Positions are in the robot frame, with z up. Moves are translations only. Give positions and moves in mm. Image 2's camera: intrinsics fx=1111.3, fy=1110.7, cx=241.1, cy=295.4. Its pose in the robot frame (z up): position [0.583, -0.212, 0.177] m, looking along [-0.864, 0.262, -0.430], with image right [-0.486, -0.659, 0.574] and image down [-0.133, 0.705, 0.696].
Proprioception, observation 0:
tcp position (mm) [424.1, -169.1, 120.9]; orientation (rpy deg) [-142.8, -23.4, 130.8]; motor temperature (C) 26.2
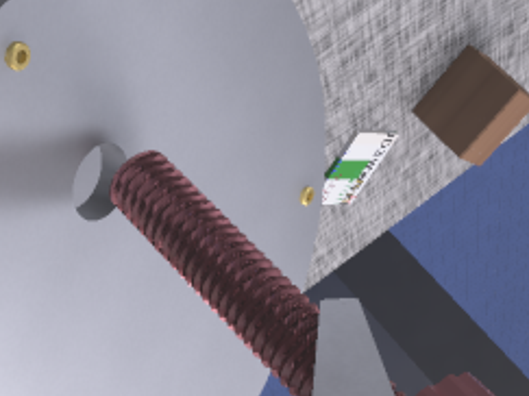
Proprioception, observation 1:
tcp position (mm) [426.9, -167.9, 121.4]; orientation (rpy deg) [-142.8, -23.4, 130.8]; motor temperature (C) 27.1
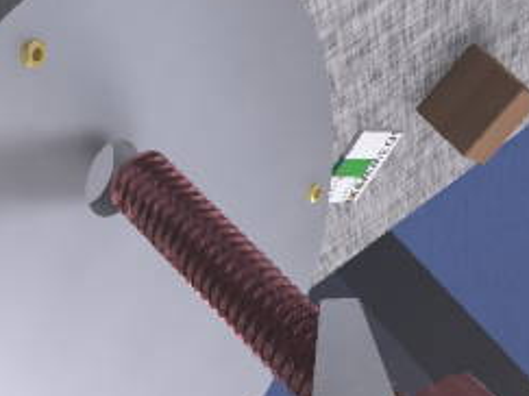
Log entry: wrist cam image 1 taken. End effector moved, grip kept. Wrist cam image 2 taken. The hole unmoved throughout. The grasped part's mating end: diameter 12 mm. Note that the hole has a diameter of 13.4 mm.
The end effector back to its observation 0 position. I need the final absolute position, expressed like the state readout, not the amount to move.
[424.1, -169.1, 120.9]
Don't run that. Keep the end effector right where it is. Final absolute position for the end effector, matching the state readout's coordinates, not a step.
[426.9, -167.9, 121.4]
